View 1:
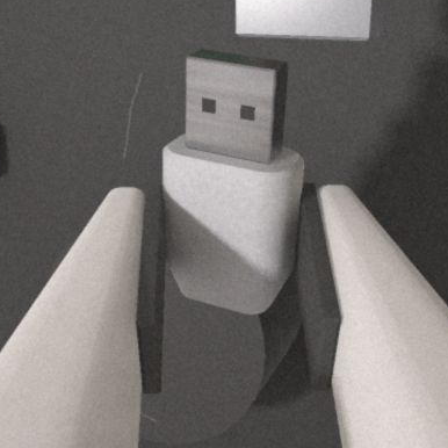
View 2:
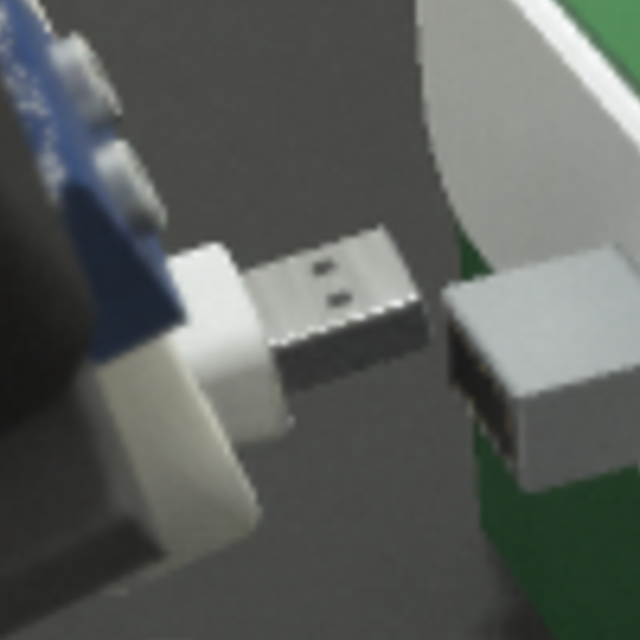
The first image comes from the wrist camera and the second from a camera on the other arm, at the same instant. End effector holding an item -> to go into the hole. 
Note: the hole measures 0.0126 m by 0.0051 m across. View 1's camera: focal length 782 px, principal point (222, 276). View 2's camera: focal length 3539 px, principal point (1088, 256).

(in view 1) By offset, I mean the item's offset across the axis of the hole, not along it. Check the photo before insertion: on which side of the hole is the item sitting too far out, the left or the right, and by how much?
The left, 8.9 mm

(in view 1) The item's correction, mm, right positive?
8.9 mm

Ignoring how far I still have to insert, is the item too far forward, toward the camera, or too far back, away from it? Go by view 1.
It's too far forward.

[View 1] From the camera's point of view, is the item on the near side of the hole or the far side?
The near side.

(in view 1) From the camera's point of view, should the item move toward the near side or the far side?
Toward the far side.

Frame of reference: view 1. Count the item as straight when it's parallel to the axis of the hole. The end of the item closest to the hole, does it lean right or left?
It leans right.

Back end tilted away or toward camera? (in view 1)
away

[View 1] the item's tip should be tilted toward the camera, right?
no

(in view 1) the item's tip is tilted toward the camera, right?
yes
